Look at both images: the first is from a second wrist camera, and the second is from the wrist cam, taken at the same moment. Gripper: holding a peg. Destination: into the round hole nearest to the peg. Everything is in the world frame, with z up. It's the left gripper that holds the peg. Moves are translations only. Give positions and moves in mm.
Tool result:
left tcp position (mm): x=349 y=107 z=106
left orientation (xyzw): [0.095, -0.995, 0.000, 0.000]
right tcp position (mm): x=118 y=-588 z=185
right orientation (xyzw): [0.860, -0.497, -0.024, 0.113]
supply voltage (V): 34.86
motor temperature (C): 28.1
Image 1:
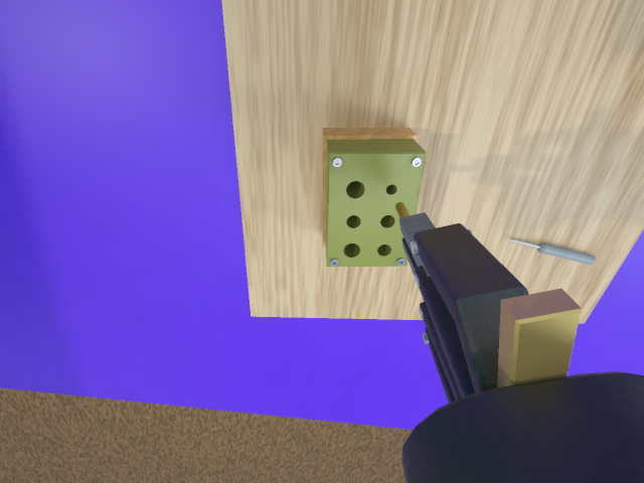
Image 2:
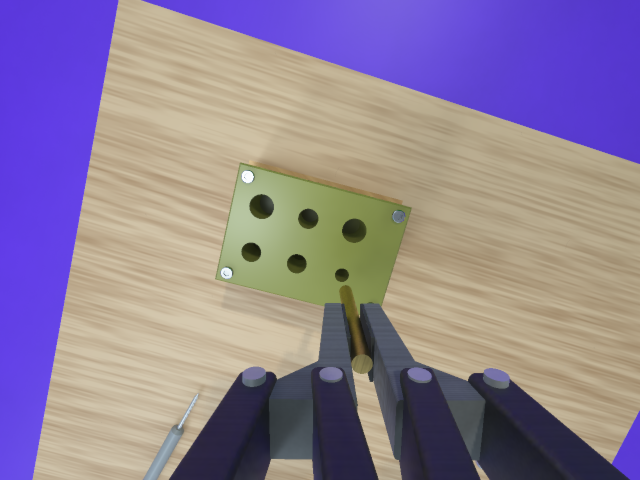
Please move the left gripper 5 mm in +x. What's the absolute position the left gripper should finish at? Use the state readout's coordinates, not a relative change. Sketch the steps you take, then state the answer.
Now at x=349 y=107 z=106
Move by x=5 y=0 z=0
x: 349 + 5 = 354
y: 107 + 0 = 107
z: 106 + 0 = 106
Answer: x=354 y=107 z=106
